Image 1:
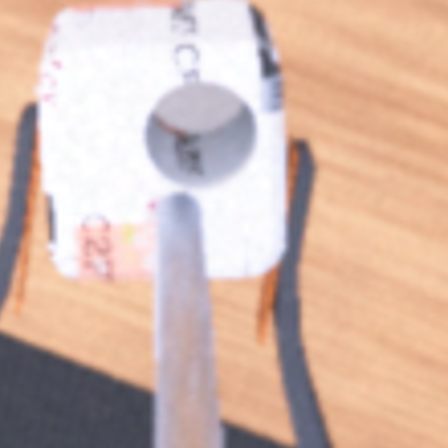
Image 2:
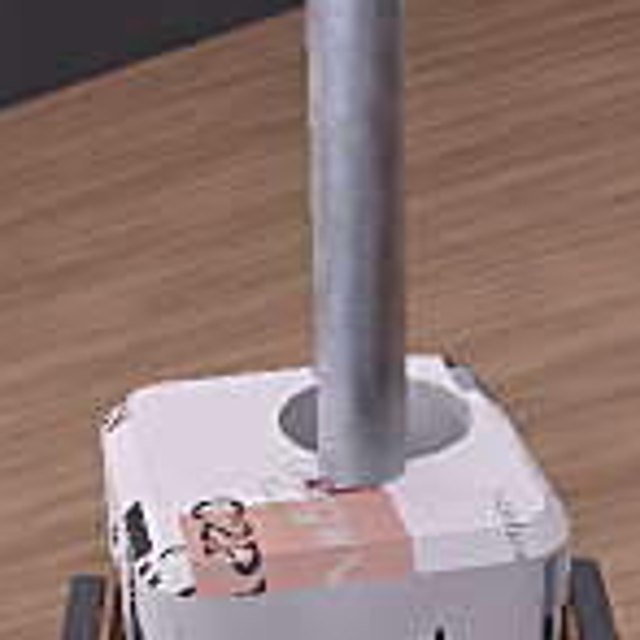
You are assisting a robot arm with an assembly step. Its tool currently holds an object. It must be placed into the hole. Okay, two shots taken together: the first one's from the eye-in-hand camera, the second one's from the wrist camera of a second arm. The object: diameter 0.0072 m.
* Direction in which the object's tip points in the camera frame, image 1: [-0.01, -0.48, 0.88]
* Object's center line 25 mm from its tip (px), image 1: (181, 275)
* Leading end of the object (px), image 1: (178, 214)
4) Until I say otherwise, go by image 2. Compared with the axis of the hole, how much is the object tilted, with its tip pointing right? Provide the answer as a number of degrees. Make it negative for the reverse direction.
0
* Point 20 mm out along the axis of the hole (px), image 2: (373, 201)
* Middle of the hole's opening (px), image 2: (375, 417)
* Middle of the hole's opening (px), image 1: (201, 135)
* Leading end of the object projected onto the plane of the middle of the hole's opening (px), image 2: (363, 483)
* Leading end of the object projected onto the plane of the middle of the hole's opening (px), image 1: (178, 210)
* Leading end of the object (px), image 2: (363, 465)
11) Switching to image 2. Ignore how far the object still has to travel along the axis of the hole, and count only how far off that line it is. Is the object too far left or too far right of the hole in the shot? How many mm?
Left, 1.1 mm
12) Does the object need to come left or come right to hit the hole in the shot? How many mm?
Right, 1.1 mm
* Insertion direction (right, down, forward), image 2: [0.03, 0.85, 0.52]
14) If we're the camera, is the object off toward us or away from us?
toward us
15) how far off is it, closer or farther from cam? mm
closer, 12.0 mm
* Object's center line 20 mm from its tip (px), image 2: (360, 237)
